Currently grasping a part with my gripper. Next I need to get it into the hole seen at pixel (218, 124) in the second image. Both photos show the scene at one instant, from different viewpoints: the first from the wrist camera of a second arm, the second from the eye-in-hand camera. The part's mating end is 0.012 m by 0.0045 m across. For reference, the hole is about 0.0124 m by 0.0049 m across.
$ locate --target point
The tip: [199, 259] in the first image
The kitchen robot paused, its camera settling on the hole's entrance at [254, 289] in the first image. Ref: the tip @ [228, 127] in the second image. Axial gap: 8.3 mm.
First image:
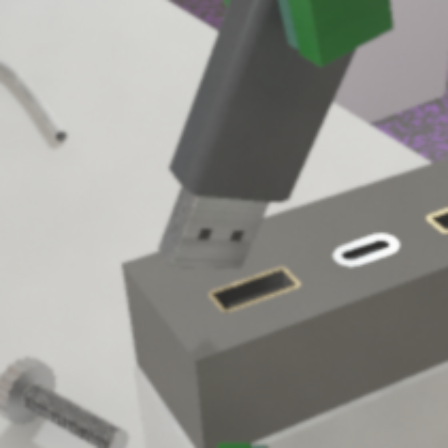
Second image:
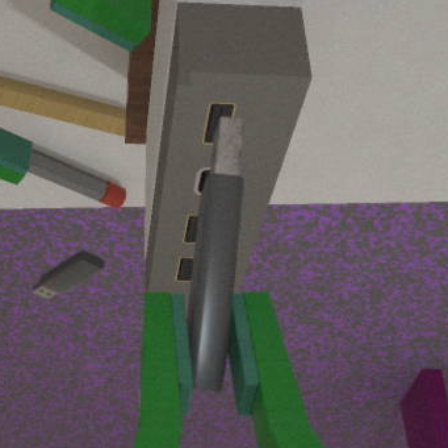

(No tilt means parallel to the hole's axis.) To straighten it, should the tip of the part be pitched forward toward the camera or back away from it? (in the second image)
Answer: The tip should be pitched back away from the camera.
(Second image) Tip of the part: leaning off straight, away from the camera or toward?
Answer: Toward
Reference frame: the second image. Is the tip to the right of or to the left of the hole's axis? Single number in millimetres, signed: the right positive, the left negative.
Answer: 2.0
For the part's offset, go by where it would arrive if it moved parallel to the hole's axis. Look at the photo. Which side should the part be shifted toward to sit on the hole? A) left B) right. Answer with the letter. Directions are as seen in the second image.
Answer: A
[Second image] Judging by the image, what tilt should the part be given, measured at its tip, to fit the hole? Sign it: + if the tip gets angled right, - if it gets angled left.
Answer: -9.1°
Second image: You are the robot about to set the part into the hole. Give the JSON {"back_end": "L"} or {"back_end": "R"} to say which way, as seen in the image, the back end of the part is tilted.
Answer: {"back_end": "L"}
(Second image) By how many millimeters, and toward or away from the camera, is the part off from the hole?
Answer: 8.1 mm toward the camera.
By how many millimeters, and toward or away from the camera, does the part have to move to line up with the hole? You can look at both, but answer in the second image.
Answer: 8.1 mm away from the camera.
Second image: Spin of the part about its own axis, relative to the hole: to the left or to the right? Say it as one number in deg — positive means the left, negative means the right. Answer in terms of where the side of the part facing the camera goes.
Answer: 1.1
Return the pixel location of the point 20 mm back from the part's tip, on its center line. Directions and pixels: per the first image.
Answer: [251, 134]
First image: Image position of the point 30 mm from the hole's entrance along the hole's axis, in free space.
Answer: [247, 105]
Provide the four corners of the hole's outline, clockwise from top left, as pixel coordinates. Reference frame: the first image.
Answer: [210, 293], [282, 268], [298, 285], [225, 311]
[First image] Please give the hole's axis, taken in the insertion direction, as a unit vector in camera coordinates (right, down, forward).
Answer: [0.00, 0.74, 0.67]
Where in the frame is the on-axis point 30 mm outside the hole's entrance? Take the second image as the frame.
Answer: [225, 241]
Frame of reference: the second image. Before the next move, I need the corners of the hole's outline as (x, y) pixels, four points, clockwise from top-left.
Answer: [211, 103], [234, 104], [225, 143], [203, 142]
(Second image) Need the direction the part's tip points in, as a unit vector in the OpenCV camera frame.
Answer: [0.13, -0.97, 0.18]
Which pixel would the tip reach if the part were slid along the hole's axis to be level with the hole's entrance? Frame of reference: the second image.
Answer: [226, 96]
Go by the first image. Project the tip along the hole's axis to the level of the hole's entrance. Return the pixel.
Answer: [203, 305]
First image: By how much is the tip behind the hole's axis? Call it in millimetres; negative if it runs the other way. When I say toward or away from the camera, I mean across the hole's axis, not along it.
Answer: -3.2
